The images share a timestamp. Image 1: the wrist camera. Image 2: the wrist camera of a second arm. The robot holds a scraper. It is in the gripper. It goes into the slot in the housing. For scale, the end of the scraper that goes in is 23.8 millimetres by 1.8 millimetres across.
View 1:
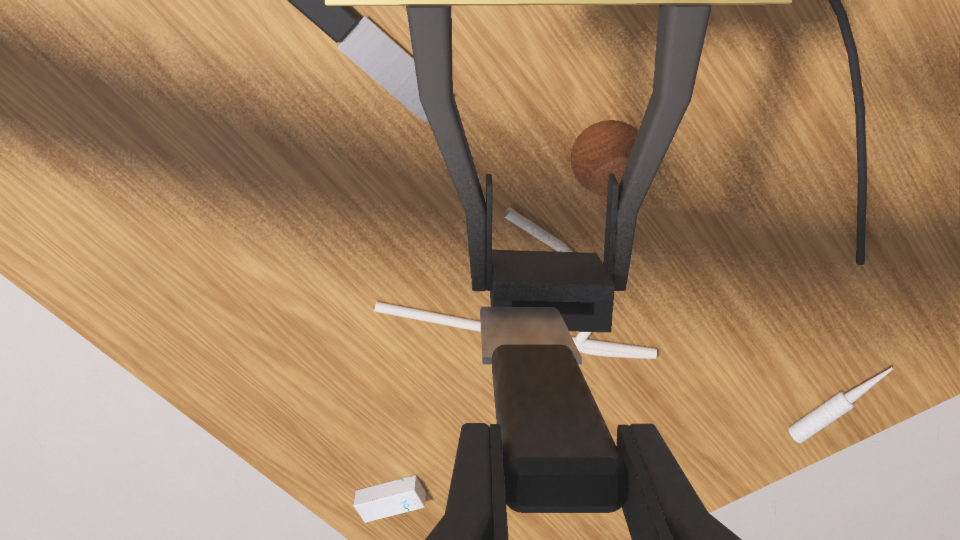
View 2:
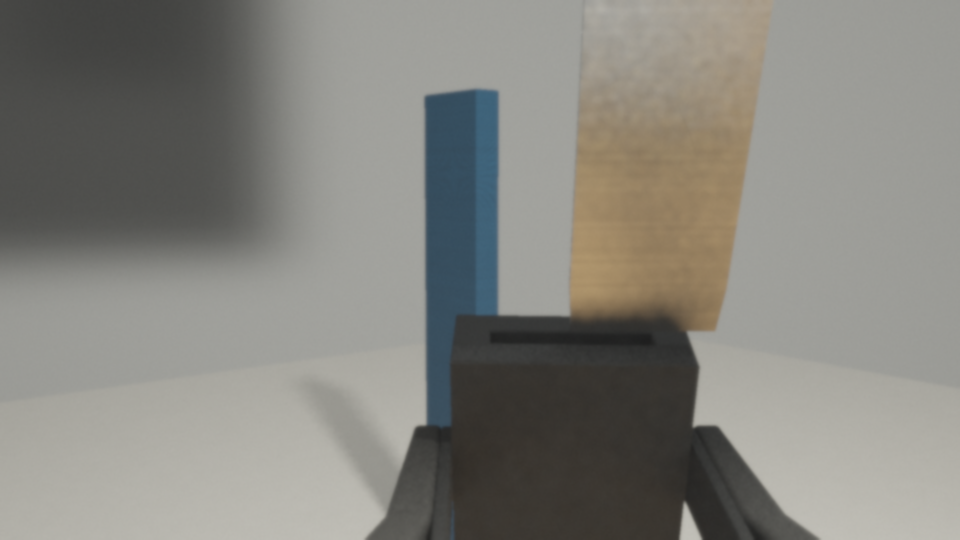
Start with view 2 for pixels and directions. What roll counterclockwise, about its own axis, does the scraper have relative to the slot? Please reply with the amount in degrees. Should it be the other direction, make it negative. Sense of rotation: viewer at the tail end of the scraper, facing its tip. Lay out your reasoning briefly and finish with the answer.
Across its tip, its midline runs from (570, 330) to (714, 329)
Matched to the slot, that would run from (570, 329) to (715, 330)
So it's rolled about 2° counterclockwise
Answer: 2
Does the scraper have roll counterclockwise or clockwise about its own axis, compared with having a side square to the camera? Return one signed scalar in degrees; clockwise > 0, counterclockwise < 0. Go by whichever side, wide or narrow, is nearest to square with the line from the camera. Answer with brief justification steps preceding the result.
Across its tip, its midline runs from (570, 330) to (714, 329)
Square to the camera, that would run from (571, 321) to (716, 338)
So it's rolled about 12° counterclockwise
Answer: -12
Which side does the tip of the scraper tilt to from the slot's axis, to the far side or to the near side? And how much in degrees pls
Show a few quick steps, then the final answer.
If it were straight, the scraper would be seen about 62° from end-on
It's seen about 55° from end-on
Its tail end leans 62 - 55 = 7° to the near side, so its tip points to the far side
Answer: far side, 7°
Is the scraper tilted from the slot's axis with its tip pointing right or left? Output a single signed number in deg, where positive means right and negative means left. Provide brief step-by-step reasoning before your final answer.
Tip at (642, 329)
30 mm back along its center line: (661, 154)
If it were straight, that would be at (657, 146)
The difference has a component of 3.2 px right
At about 7.18 px/mm, that's 3.2 / 7.18 = 0.4 mm
Its tail end leans asin(0.4 / 30) = 1° that way, so its tip points left
Answer: -1
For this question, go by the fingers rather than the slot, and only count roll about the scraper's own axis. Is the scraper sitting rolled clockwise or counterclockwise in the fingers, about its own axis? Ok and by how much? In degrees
0°
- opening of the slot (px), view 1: (553, 307)
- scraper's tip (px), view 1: (517, 308)
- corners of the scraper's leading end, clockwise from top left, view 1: (481, 306), (554, 306), (554, 309), (481, 309)
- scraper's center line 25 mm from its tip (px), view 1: (522, 325)
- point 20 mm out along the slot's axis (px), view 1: (559, 328)
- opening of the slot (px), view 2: (571, 337)
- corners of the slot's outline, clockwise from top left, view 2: (490, 330), (651, 332), (655, 344), (489, 342)
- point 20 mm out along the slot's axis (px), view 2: (576, 220)
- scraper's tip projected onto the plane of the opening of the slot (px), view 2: (641, 338)
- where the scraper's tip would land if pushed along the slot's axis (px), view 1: (517, 306)
